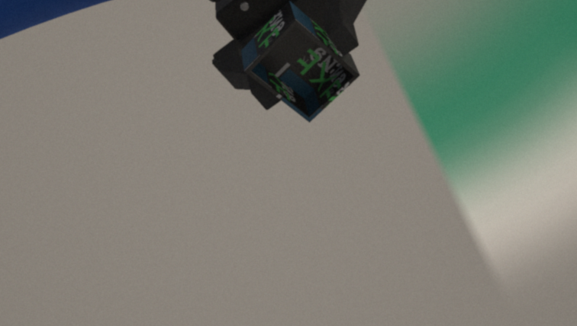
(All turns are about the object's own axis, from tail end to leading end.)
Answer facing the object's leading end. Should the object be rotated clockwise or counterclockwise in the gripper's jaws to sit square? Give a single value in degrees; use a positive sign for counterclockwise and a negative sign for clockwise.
-10
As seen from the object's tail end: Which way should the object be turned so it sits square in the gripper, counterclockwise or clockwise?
Counterclockwise
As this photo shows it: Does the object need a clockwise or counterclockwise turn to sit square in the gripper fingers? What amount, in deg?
10 deg clockwise
